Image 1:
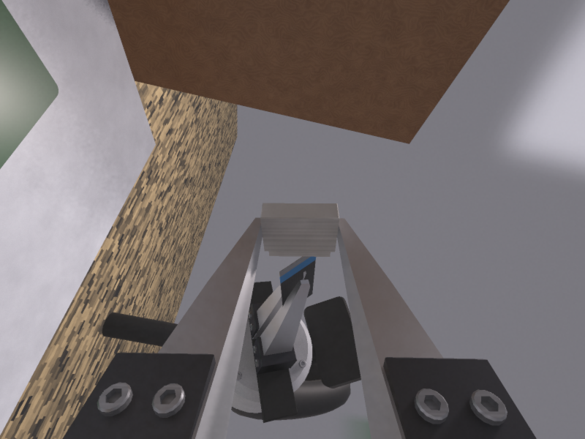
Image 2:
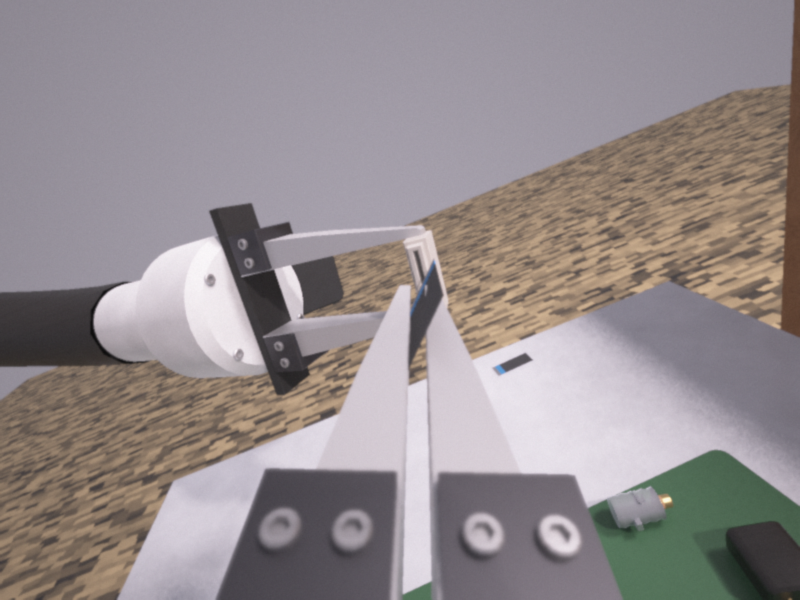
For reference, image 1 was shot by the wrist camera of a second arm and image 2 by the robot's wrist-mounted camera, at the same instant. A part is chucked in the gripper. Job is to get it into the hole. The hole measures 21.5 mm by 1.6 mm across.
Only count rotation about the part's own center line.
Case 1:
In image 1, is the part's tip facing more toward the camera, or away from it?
Toward
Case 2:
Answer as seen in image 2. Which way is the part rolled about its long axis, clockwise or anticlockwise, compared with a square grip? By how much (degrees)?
24° clockwise
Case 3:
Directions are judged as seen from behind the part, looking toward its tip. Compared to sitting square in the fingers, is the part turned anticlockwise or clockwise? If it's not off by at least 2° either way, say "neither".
Clockwise
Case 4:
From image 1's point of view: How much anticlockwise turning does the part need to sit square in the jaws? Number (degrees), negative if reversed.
-24
